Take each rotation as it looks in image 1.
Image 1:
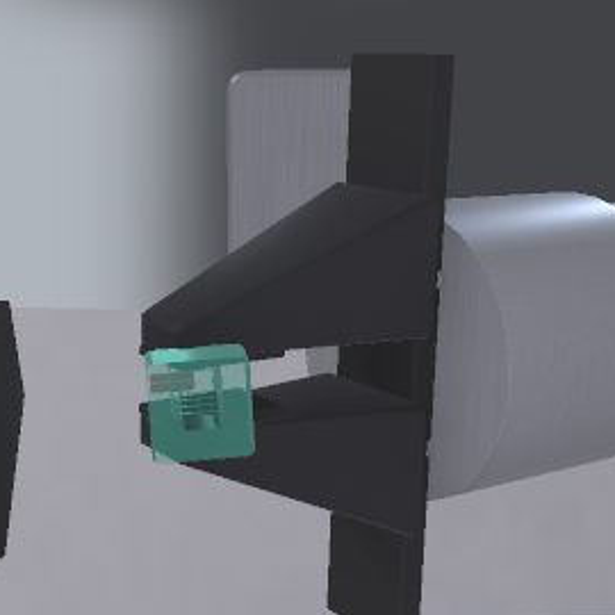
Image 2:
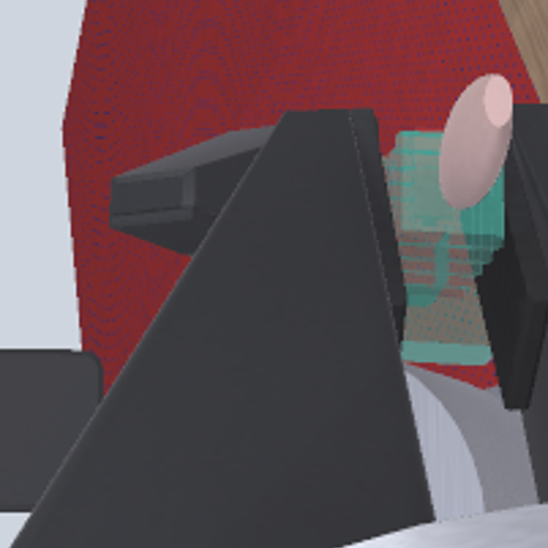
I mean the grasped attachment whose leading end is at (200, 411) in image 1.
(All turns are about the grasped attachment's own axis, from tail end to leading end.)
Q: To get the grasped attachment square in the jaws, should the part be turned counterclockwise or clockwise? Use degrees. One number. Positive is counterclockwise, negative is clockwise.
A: -5
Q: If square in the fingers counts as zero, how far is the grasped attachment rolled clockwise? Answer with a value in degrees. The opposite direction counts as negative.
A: -5
